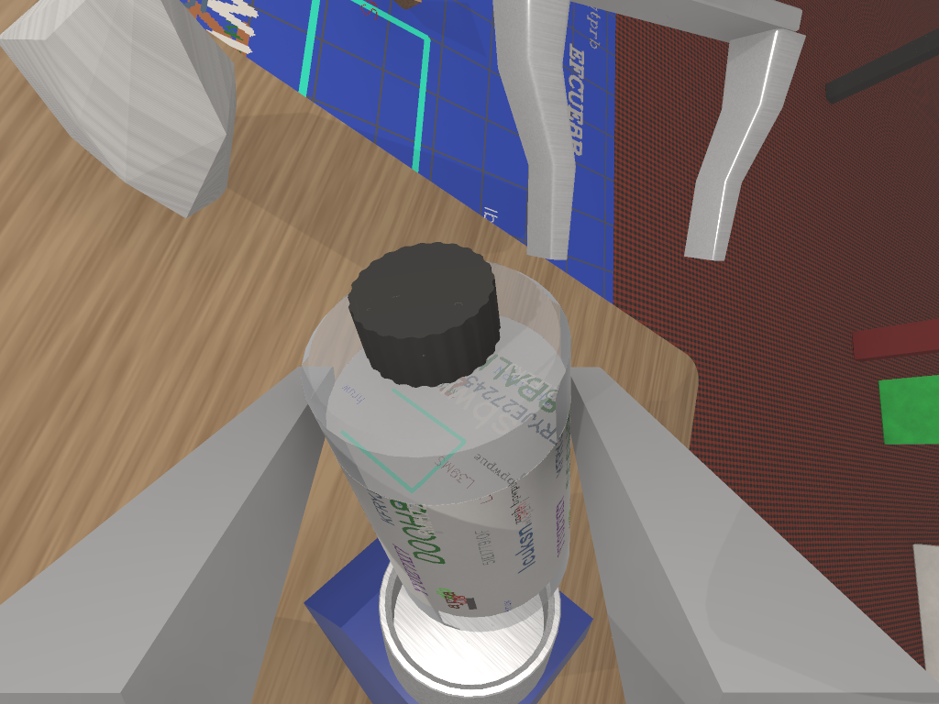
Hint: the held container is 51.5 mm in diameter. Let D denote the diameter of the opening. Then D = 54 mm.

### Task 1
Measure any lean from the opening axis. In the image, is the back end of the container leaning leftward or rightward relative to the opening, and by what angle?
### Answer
Leftward, 8°
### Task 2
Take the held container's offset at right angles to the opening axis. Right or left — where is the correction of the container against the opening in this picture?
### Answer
Left
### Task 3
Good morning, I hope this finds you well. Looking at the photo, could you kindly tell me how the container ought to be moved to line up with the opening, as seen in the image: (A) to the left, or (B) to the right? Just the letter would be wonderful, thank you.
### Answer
A
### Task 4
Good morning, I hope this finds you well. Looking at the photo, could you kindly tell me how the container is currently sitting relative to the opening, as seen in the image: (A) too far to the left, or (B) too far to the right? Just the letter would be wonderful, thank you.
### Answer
B
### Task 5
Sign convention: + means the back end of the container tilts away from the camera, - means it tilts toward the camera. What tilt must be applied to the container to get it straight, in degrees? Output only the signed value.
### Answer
+4
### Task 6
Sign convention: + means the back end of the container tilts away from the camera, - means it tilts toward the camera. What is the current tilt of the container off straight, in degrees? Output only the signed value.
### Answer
-4
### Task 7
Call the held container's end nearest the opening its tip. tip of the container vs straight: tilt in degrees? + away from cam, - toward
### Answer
+4°
